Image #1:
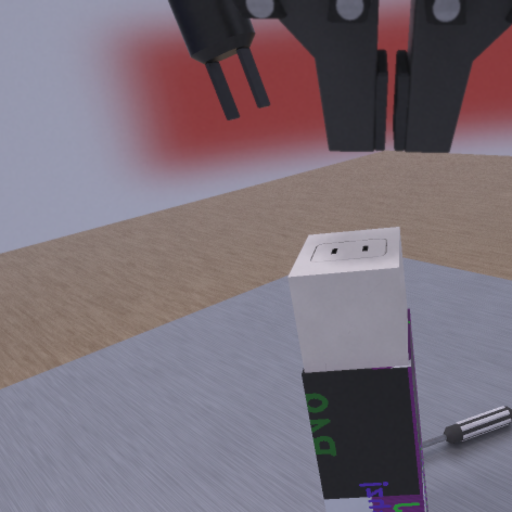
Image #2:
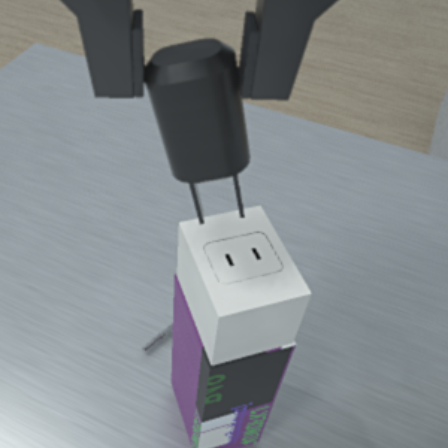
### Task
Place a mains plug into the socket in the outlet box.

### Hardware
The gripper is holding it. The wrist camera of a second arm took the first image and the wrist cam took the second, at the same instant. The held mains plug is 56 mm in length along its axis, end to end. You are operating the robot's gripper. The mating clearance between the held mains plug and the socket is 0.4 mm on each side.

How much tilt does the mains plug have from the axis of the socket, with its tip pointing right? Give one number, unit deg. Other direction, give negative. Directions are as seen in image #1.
12
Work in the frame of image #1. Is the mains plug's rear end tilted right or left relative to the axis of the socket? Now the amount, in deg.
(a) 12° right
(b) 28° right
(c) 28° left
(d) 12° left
d
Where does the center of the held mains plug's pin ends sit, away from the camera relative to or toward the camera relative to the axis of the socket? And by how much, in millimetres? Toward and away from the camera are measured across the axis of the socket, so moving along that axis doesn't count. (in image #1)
toward, 19.8 mm
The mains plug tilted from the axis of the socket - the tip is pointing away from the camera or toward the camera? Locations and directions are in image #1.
toward
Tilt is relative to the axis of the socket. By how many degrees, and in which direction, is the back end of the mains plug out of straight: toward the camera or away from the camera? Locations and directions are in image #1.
7°, away from the camera
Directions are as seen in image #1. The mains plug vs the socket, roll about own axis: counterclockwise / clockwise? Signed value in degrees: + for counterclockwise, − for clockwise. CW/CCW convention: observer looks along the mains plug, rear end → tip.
-16
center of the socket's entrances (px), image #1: (349, 249)
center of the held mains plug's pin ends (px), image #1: (249, 113)
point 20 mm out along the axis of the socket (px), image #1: (343, 201)
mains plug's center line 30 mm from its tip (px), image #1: (212, 18)
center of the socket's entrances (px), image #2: (242, 256)
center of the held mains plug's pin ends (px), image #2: (221, 214)
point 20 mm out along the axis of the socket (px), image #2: (248, 226)
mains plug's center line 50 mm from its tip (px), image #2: (191, 75)
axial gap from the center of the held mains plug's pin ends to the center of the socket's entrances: 58.1 mm
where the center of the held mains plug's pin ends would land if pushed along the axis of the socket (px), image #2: (209, 315)
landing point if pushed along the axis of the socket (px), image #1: (279, 276)
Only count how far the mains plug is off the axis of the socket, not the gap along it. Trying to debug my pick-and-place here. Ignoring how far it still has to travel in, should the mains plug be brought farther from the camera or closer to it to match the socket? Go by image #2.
Farther
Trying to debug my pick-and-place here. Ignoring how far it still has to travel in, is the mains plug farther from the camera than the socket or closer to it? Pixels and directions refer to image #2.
Closer
